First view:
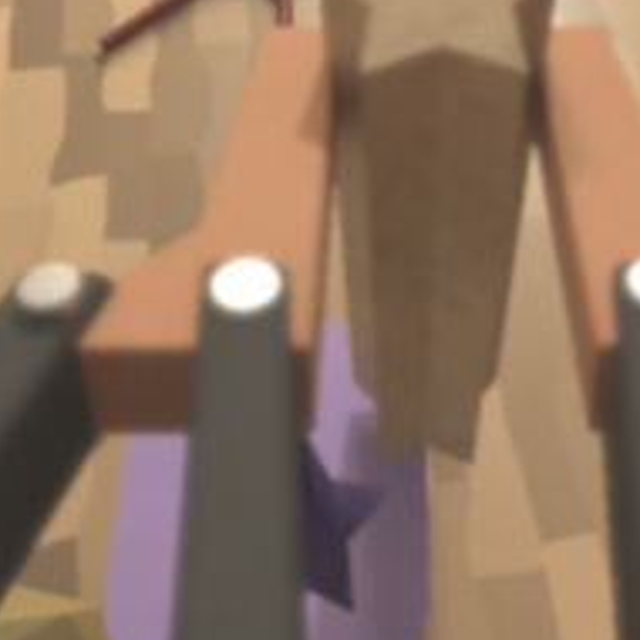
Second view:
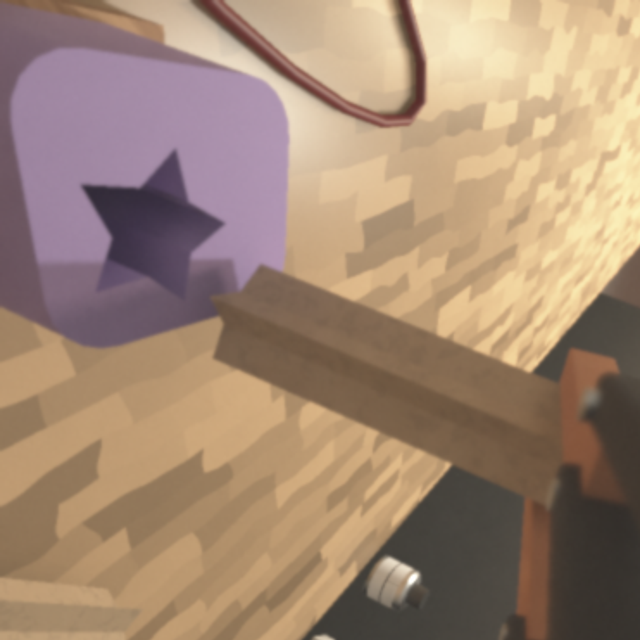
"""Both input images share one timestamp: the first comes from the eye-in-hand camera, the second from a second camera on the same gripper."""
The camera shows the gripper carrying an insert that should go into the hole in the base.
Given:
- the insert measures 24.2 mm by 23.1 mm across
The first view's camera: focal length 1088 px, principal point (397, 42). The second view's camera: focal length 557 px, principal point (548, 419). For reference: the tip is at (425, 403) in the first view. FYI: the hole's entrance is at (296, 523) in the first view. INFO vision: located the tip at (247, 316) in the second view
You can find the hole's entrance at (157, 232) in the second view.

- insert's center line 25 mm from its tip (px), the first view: (427, 336)
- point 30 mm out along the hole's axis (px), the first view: (281, 459)
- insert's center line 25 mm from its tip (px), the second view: (338, 354)
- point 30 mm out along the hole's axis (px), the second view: (288, 288)
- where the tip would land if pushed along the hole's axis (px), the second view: (234, 310)
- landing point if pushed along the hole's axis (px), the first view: (424, 411)
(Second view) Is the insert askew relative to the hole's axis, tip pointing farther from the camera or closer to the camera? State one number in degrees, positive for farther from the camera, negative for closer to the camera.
-1
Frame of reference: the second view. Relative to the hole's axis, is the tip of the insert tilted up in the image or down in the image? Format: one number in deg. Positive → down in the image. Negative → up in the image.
1
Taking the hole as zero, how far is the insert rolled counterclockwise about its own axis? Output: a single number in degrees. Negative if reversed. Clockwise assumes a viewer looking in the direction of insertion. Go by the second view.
0
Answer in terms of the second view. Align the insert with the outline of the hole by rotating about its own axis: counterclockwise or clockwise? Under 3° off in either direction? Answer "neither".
neither
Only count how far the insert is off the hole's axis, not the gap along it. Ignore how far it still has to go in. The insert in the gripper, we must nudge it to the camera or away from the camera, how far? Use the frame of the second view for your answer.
To the camera, 25.9 mm.
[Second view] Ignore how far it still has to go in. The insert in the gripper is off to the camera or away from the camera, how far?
Away from the camera, 25.9 mm.
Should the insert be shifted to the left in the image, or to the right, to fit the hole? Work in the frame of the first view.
It should be shifted to the left.
